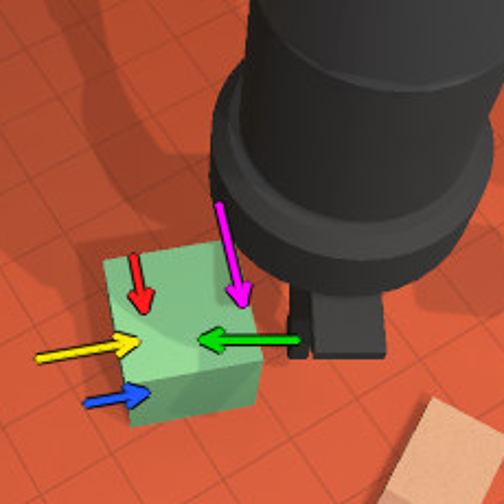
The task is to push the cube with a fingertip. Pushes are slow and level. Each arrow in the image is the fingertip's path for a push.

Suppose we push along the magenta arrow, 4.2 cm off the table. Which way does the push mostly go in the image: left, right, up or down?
down

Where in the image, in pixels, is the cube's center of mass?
(181, 335)

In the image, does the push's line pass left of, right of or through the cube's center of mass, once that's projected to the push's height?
Right of it

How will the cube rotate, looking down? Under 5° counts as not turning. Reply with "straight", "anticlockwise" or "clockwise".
clockwise
